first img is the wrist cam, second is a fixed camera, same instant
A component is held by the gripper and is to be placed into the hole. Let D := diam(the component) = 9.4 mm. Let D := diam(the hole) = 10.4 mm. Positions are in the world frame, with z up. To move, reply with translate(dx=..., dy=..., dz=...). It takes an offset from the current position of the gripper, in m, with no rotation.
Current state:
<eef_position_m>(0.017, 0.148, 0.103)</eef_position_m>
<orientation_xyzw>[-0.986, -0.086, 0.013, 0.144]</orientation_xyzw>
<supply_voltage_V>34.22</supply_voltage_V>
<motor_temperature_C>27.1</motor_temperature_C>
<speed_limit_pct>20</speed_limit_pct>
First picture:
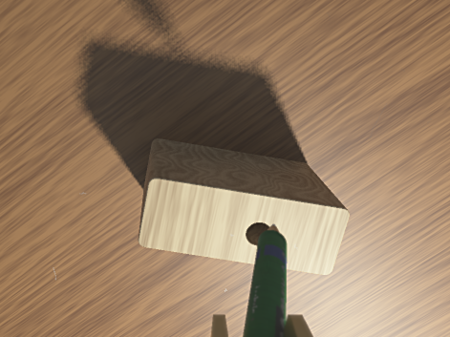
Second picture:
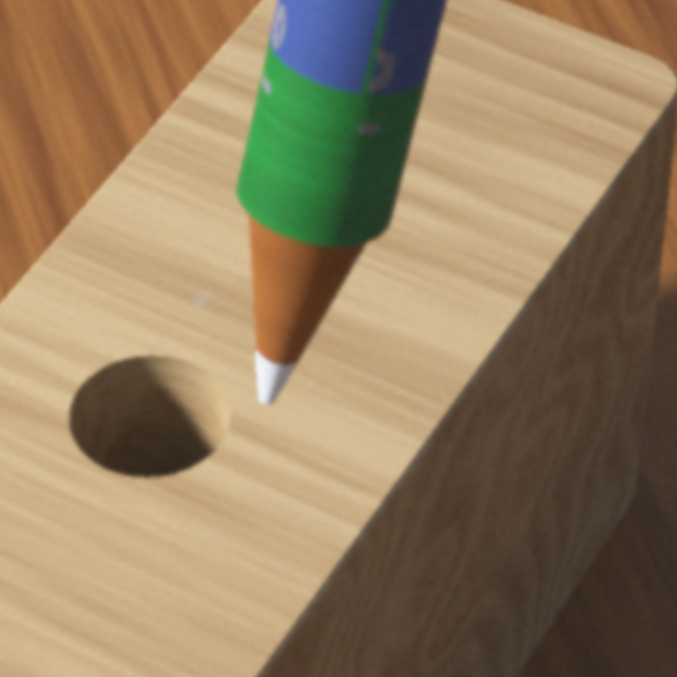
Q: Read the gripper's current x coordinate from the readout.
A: 0.017 m
